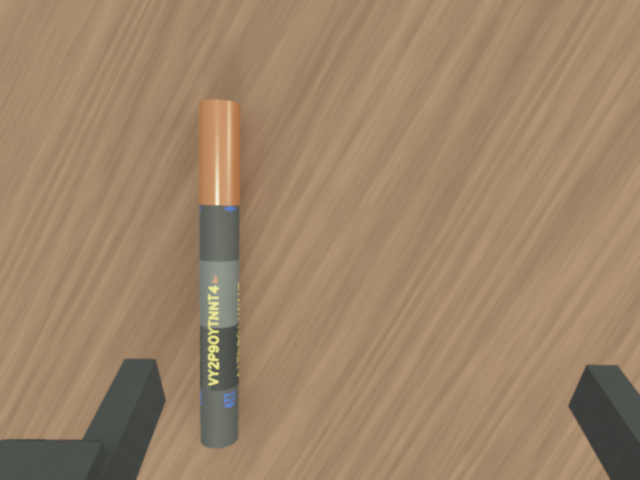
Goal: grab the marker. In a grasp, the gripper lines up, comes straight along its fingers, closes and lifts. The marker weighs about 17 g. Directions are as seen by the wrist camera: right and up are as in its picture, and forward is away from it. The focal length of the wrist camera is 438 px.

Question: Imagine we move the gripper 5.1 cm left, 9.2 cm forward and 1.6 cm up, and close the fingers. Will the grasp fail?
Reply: No

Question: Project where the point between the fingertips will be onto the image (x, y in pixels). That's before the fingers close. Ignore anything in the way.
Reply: (220, 269)
